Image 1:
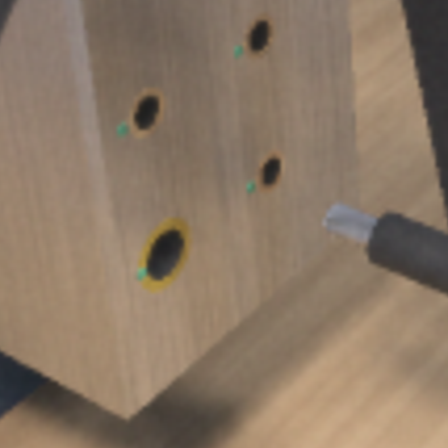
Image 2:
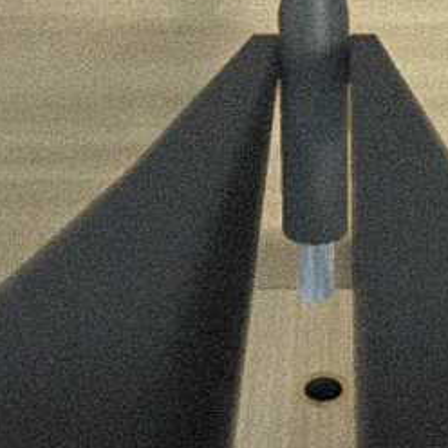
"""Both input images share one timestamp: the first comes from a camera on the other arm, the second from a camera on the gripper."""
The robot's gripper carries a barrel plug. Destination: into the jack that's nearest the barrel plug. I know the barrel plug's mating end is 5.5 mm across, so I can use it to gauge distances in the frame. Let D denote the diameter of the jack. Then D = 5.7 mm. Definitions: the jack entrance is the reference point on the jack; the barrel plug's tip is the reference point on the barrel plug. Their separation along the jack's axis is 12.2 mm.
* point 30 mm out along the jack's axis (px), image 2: (322, 204)
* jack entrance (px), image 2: (323, 389)
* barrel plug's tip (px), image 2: (315, 294)
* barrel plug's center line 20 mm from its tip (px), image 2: (314, 171)
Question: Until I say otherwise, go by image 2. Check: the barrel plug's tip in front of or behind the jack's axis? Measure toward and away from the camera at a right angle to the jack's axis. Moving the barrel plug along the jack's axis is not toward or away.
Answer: behind
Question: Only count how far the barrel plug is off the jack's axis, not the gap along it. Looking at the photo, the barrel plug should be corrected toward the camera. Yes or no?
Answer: Yes
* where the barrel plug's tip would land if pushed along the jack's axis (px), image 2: (316, 365)
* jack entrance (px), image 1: (270, 171)
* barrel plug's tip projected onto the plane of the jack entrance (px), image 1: (277, 194)
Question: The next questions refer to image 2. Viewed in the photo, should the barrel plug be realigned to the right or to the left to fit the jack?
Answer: Right
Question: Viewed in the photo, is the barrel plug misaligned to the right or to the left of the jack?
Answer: Left
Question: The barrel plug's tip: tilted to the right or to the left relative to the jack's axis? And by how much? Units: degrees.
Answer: 0°
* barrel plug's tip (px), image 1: (331, 216)
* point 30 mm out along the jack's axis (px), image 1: (411, 228)
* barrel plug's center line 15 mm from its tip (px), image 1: (402, 245)
